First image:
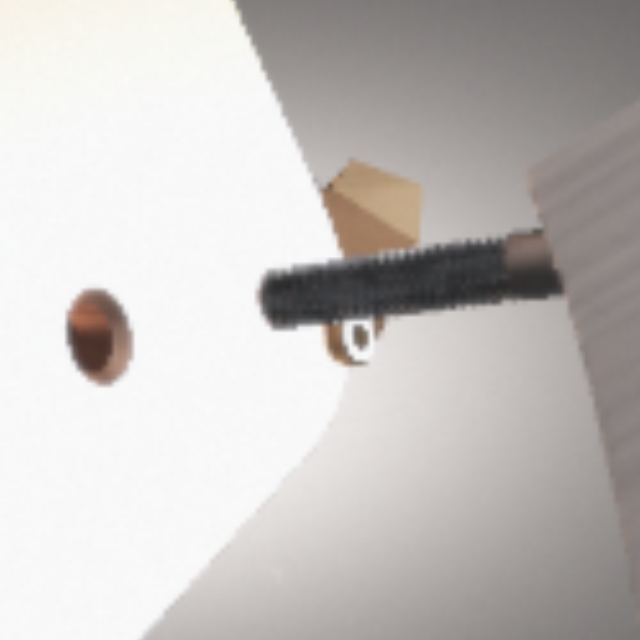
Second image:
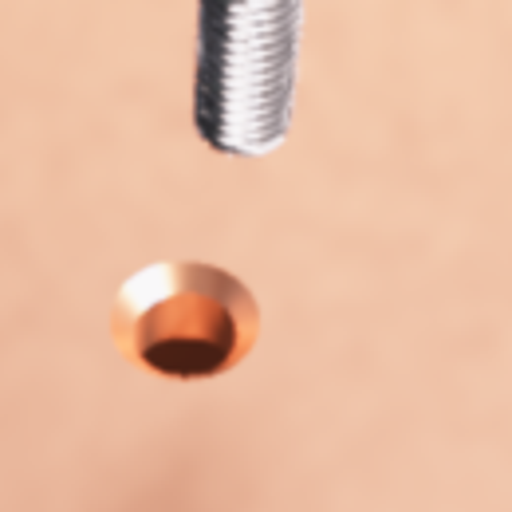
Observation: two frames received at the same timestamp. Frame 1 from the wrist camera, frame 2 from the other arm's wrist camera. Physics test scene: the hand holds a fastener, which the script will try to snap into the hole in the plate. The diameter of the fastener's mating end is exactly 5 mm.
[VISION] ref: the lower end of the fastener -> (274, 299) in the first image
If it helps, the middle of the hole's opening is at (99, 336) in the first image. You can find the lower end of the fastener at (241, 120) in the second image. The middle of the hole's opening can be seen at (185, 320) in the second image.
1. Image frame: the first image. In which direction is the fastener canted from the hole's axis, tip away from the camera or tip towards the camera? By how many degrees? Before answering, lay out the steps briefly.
Tip at (274, 299)
20 mm back along its center line: (512, 267)
If it were straight, that would be at (506, 259)
The difference has a component of 5.1 px away from the camera
At about 7.6 px/mm, that's 5.1 / 7.6 = 0.7 mm
Its rear end leans asin(0.7 / 20) = 2° that way, so its tip points towards the camera
Final answer: Towards, 2°
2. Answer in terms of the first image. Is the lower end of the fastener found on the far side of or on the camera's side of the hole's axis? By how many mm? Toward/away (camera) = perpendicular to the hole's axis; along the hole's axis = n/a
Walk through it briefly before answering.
The first image: tip at (274, 299), hole at (99, 336)
The second image: tip at (241, 120), hole at (185, 320)
Let g be the gap along the axis, d the offset away from the first image's camera, and s the offset downward in the first image
s ≈ -0.6 mm
In the first image it looks 13.4 mm out along the axis: 0.75 g + 0.66 d = 13.4
In the second image it looks 2.6 mm across the axis (right is positive): 0.92 d - 0.38 s = 2.6
Solving: g = 15.6 mm, d = 2.6 mm
Final answer: Far side, 2.6 mm
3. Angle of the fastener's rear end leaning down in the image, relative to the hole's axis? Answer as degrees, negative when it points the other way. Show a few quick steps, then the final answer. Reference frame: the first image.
Tip at (274, 299)
20 mm back along its center line: (512, 267)
If it were straight, that would be at (506, 259)
The difference has a component of 8.8 px down in the image
At about 14.39 px/mm, that's 8.8 / 14.39 = 0.6 mm
Its rear end leans asin(0.6 / 20) = 2° that way, so its tip points up in the image
Final answer: 2
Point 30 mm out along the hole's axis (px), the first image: (417, 283)
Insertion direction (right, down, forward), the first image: [-0.68, 0.16, 0.72]
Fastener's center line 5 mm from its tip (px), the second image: (247, 48)
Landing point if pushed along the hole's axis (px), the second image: (232, 327)
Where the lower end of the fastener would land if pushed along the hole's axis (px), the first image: (119, 326)
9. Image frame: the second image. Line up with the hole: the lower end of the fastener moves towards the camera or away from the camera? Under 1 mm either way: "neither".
neither
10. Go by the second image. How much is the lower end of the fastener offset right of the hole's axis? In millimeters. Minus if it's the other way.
2.6
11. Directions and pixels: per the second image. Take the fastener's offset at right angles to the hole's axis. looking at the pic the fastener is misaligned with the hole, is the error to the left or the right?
to the right
